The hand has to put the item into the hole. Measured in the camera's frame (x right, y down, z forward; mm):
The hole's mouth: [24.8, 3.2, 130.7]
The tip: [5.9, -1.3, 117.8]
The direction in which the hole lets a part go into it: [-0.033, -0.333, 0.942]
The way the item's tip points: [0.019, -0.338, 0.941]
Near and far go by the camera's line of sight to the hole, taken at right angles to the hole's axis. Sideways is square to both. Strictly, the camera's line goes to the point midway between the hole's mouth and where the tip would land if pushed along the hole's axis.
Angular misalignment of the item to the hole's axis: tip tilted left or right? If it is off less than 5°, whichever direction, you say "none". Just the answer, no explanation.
none

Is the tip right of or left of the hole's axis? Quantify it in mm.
14.0 mm left

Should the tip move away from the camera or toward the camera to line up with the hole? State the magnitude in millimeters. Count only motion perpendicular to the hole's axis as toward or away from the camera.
15.7 mm away
